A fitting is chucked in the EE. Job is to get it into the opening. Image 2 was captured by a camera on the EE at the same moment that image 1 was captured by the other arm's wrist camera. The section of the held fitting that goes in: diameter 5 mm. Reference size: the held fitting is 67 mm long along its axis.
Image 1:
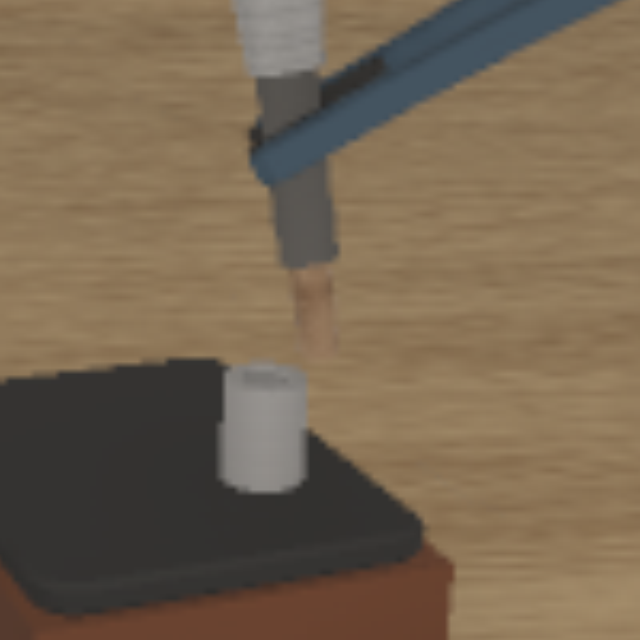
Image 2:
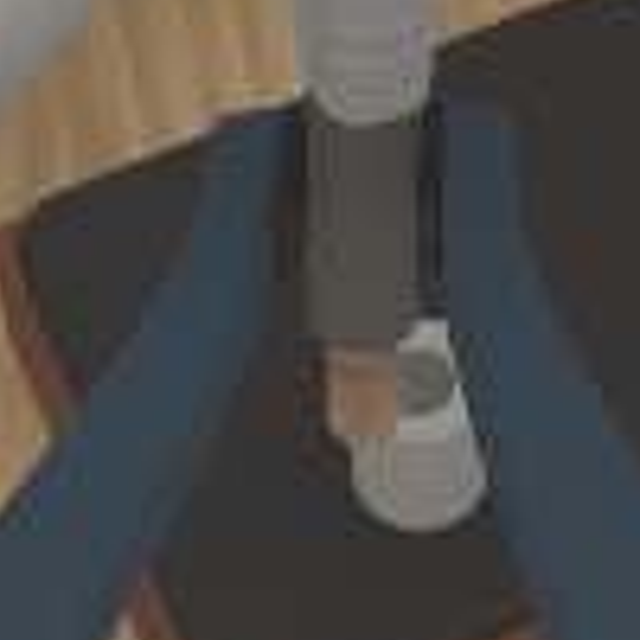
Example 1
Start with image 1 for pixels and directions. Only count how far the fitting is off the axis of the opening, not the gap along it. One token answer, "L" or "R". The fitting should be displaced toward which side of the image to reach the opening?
L
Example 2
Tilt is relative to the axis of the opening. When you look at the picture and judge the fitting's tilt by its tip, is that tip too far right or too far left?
The tip is too far right.
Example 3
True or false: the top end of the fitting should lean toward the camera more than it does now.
True
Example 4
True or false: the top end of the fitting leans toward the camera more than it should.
False
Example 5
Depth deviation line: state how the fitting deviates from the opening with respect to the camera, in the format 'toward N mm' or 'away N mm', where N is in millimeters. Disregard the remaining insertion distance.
toward 3.4 mm
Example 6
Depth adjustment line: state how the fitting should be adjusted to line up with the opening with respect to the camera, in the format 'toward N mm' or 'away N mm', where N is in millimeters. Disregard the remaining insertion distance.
away 3.4 mm
